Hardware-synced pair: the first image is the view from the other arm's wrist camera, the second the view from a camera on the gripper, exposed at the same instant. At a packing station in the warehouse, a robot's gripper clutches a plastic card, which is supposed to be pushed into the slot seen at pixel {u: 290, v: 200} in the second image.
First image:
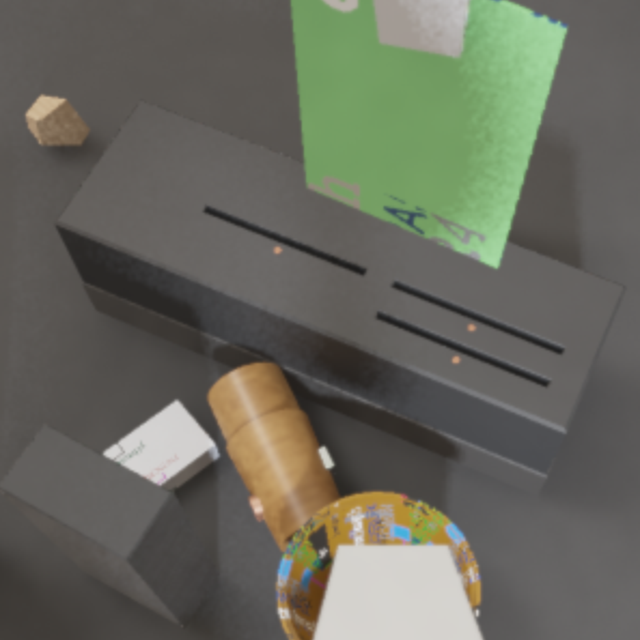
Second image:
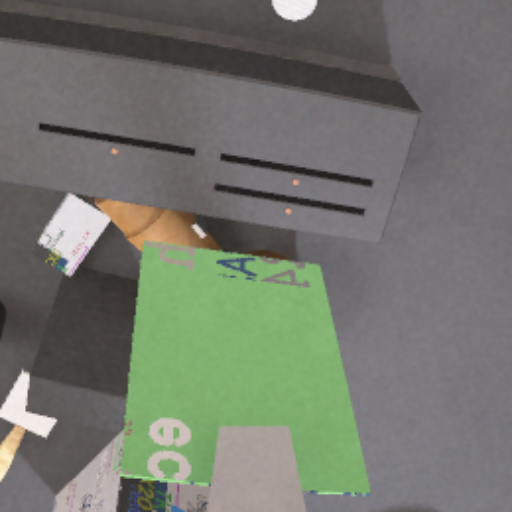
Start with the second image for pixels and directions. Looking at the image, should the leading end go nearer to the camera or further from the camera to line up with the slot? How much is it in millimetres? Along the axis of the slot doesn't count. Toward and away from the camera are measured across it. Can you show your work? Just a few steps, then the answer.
The second image: leading end at [233, 253], slot at [290, 200]
The first image: leading end at [401, 226], slot at [461, 348]
Let g be the gap along the axis, d the offset away from the second image's camera, and s the offset to the right in the second image
s ≈ -20.6 mm
In the second image it looks 12.9 mm out along the axis: 0.46 g + 0.88 d + 0.08 s = 12.9
In the first image it looks 28.1 mm out along the axis: 0.47 g - 0.88 d + 0.05 s = 28.1
Solving: g = 47.0 mm, d = -8.0 mm
Answer: 8.0 mm further

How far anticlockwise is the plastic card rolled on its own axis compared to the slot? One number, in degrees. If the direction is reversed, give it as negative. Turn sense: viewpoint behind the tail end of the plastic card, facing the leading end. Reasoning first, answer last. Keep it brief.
Across its leading end, its midline runs from [148, 241] to [315, 265]
Matched to the slot, that would run from [148, 242] to [315, 264]
So it's rolled about 0°
Answer: 0

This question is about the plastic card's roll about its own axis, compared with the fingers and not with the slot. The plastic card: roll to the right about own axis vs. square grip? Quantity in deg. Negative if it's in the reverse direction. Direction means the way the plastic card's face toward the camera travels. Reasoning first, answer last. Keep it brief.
Across its leading end, its midline runs from [148, 241] to [315, 265]
Square in the fingers, that would run from [147, 255] to [317, 251]
So it's rolled about 11° to the right
Answer: +11

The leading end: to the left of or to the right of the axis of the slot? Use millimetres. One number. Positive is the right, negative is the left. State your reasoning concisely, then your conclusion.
Leading end at [233, 253], slot at [290, 200]
Gap along the axis ≈ 46.6 mm
Pushed straight in, it lands at [232, 185]
Its miss has a component of 57.3 px to the left
Scale that way ≈ 2.79 px/mm
Offset = 57.3 / 2.79 = 20.5 mm
Answer: -20.5

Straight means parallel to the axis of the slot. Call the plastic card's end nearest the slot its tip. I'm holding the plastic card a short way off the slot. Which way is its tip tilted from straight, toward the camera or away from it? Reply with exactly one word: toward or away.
toward
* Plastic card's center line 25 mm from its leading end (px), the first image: [406, 170]
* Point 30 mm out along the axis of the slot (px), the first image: [471, 296]
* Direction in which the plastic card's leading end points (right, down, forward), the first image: [-0.04, 0.30, 0.95]
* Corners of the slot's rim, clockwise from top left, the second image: [215, 184], [365, 209], [363, 215], [214, 190]
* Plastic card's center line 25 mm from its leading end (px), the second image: [236, 306]
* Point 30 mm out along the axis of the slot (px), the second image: [298, 242]
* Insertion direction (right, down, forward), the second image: [-0.04, -0.46, 0.89]
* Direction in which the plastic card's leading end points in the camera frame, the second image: [-0.07, -0.51, 0.86]
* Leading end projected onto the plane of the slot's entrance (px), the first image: [397, 316]

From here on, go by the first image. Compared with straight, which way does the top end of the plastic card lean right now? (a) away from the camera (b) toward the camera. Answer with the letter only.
b

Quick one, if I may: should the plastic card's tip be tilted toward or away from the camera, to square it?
Toward
